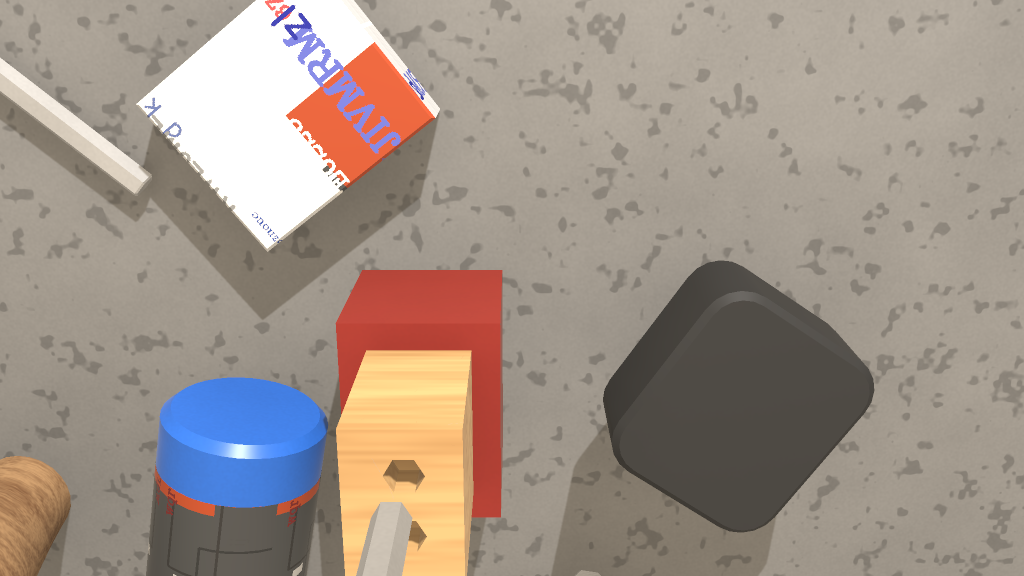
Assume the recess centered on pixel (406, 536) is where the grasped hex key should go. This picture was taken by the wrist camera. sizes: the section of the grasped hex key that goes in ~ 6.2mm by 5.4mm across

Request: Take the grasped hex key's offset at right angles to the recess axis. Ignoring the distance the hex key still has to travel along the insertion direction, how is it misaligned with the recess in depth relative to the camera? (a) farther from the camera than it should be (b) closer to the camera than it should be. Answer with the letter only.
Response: b
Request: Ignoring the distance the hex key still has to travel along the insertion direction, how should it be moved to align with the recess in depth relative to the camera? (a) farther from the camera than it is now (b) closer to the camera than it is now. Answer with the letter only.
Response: a
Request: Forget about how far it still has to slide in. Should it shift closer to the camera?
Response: No
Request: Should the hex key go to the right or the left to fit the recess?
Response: It should go to the right.
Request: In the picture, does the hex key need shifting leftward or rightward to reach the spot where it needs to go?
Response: It needs shifting rightward.
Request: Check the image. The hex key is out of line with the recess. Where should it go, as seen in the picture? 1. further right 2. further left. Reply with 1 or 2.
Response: 1
